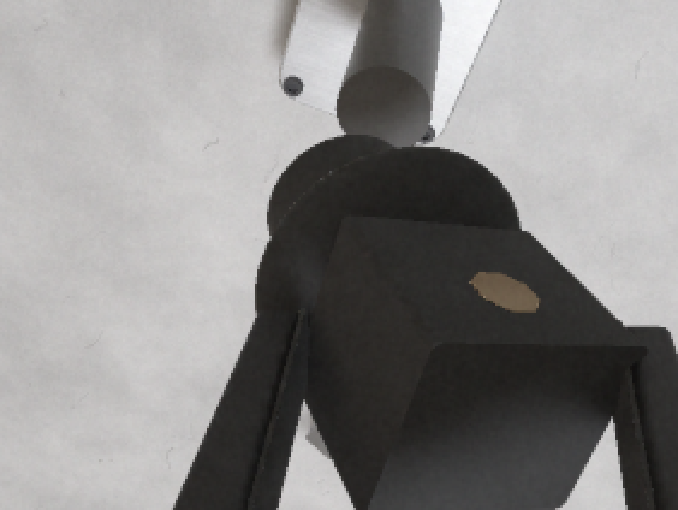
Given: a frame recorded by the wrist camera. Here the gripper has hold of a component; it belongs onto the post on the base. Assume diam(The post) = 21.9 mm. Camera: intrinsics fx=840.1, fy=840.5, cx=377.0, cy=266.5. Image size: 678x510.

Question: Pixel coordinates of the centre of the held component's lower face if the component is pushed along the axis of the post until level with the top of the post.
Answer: x=369, y=101
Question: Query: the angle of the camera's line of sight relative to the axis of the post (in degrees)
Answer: 28
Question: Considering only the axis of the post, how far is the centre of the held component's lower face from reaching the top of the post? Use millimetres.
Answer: 43 mm
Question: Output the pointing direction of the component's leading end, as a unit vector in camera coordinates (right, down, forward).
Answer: [-0.37, -0.53, 0.76]
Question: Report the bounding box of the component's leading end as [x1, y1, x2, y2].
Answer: [267, 133, 415, 272]
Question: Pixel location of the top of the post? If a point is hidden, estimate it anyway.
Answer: x=383, y=111
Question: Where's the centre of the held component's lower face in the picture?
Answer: x=343, y=206
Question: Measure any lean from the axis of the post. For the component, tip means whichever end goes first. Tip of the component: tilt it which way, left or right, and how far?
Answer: 27° to the right
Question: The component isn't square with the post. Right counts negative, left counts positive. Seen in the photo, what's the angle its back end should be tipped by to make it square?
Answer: 27°
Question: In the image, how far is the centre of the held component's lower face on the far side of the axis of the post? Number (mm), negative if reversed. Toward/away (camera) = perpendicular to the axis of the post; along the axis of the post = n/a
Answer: -2
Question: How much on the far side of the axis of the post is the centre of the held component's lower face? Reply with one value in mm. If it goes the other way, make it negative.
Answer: -2
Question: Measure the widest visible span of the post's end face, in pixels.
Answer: 96
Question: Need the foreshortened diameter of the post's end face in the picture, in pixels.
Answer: 86
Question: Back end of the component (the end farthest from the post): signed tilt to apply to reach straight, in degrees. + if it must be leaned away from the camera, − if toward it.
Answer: 9°
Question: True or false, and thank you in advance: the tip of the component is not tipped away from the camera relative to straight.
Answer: False
